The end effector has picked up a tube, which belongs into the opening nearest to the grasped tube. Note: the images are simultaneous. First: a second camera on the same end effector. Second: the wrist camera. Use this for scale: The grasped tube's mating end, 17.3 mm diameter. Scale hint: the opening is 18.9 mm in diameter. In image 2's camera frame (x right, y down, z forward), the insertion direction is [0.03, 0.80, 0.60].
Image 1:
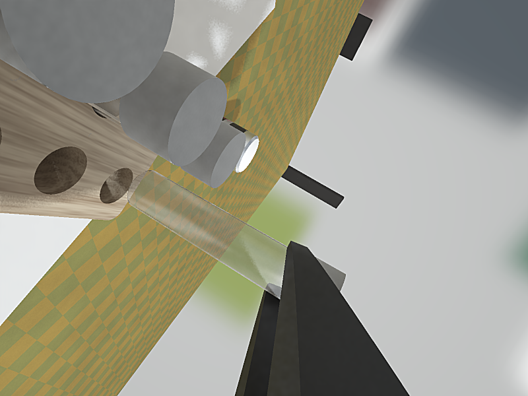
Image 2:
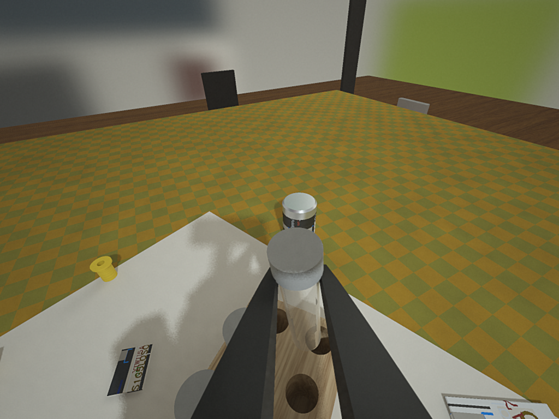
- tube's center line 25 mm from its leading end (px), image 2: [304, 319]
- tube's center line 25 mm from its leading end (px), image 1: [189, 215]
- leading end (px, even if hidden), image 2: [306, 336]
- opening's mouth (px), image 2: [319, 339]
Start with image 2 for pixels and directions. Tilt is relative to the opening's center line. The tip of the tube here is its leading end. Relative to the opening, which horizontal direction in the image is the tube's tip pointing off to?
Right
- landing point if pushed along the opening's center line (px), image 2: [305, 347]
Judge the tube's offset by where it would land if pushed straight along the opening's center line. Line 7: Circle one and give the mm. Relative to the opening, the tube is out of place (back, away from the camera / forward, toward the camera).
Forward, toward the camera, 6.8 mm
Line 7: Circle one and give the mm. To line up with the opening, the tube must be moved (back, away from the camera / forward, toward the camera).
Back, away from the camera, 6.8 mm
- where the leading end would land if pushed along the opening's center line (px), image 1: [114, 169]
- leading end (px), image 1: [142, 187]
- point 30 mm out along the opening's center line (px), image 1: [170, 219]
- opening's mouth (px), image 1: [117, 185]
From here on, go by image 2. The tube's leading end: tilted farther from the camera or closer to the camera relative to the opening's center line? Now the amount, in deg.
7° farther
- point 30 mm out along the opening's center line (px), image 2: [322, 315]
